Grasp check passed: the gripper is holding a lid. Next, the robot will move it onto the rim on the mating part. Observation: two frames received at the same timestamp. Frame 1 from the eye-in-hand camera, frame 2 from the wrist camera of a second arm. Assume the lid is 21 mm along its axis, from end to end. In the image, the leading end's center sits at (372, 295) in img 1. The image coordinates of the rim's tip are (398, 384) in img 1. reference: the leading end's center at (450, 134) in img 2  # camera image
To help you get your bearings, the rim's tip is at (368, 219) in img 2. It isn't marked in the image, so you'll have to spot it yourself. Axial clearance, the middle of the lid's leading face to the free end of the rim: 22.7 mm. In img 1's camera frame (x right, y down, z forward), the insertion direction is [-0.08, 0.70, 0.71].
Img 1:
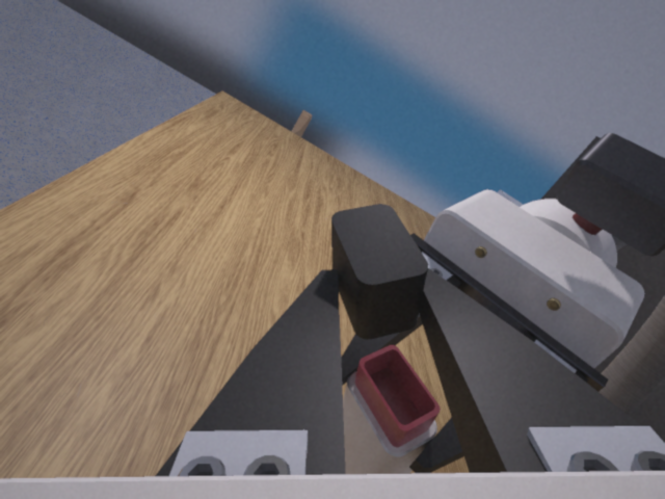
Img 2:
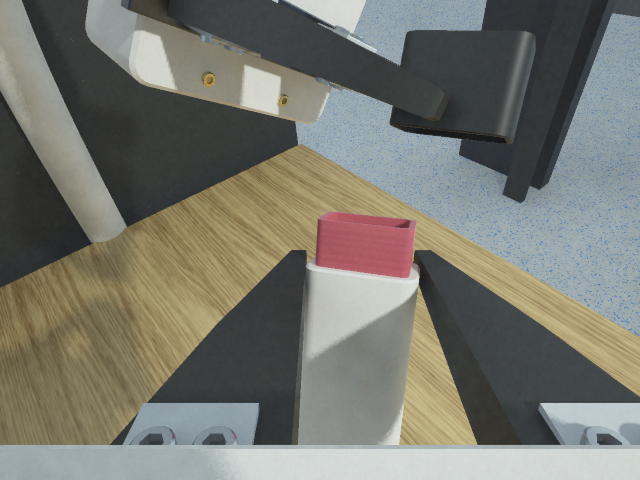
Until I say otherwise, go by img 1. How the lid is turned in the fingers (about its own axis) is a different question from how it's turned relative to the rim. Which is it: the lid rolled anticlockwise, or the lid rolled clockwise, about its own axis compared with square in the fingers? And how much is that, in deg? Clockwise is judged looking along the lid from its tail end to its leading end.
15° anticlockwise

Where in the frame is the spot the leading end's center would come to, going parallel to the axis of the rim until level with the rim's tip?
(361, 340)

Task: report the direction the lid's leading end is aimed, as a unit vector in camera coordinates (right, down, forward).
[0.01, 0.73, 0.68]

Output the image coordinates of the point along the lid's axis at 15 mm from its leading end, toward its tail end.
(375, 257)

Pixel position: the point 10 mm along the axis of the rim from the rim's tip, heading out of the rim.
(405, 367)

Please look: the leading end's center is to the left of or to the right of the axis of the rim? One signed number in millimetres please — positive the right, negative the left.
-14.7

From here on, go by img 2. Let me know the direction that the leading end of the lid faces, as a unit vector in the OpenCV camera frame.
[-0.16, 0.97, 0.20]

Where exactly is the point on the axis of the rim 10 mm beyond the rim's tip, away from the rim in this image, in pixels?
(371, 181)

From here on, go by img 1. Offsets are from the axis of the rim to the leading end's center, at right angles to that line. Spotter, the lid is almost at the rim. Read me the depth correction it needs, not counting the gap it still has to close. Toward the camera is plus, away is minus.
+10.4 mm

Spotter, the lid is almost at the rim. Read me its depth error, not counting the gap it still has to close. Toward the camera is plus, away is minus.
-10.4 mm

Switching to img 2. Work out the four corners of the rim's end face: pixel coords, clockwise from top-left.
(315, 219), (329, 211), (417, 220), (414, 230)

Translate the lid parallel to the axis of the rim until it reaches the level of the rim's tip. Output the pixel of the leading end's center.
(438, 225)

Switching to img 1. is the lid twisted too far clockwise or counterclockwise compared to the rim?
clockwise

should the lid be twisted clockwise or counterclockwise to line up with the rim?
counterclockwise

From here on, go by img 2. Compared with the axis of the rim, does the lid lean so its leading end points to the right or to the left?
left

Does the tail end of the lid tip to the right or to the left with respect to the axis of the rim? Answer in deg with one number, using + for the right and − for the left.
5

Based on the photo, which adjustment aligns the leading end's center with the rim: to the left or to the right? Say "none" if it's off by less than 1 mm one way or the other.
left

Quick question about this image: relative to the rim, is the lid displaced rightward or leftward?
It's displaced rightward.
